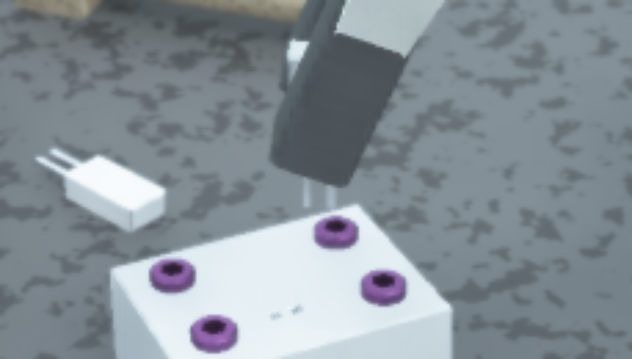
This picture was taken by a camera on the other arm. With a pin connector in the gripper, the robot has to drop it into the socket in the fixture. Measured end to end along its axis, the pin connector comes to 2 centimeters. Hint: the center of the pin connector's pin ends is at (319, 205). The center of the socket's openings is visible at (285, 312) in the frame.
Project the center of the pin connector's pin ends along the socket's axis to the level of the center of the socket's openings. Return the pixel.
(320, 286)
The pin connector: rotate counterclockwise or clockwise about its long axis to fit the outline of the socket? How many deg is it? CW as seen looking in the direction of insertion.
Can't tell exactly from this view: somewhere between 14° counterclockwise and 50° counterclockwise. I'd look again from closer, or from another side.
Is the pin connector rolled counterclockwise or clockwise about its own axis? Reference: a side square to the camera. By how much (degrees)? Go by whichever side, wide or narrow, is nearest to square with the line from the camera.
Hard to tell from this view: somewhere between 20° clockwise and 16° counterclockwise. I'd look again from closer, or from another side.
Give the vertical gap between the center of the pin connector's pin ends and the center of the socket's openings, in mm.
10.5 mm
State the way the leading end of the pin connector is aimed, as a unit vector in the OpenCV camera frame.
[0.04, 0.83, 0.55]
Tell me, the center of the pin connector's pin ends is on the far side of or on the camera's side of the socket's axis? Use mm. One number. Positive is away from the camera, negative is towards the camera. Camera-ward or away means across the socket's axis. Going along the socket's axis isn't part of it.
4.8
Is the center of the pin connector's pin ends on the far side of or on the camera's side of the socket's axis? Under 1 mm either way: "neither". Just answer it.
far side
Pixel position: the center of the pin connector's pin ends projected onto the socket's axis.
(284, 230)
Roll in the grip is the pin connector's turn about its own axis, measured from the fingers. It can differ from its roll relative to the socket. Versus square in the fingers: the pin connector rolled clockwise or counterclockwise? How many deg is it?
Hard to tell from this view: probably between 19° clockwise and 18° counterclockwise. A closer look or another angle would help.
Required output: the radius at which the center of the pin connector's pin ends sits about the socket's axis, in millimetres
6.2 mm
